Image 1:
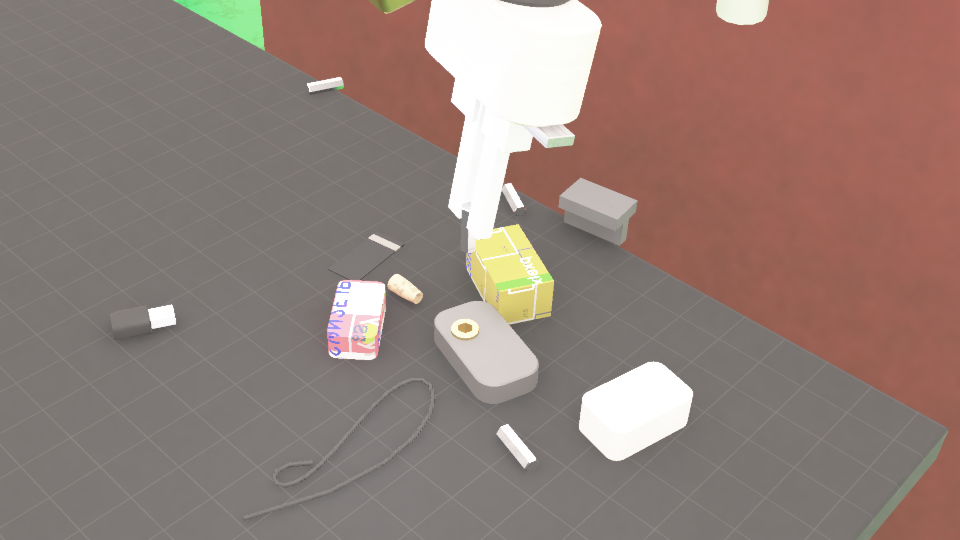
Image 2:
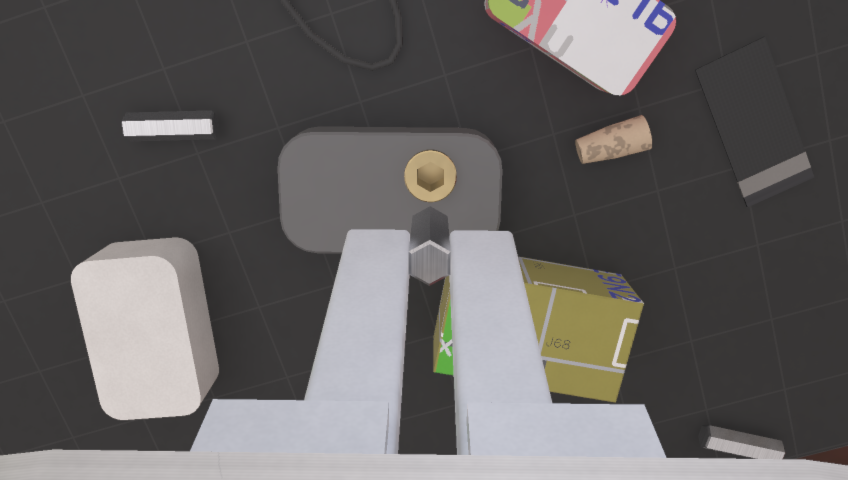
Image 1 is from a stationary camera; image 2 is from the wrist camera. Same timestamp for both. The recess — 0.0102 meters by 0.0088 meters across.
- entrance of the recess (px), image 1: (465, 327)
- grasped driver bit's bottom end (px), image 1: (467, 249)
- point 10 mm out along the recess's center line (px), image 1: (465, 315)
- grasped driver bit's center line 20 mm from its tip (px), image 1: (468, 221)
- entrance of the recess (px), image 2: (430, 177)
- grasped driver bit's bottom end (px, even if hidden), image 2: (429, 225)
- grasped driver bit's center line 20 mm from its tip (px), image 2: (429, 248)
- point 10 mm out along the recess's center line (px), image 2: (430, 183)
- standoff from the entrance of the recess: 61 mm
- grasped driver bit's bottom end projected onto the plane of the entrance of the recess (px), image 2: (430, 177)
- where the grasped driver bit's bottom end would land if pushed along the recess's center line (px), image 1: (465, 327)
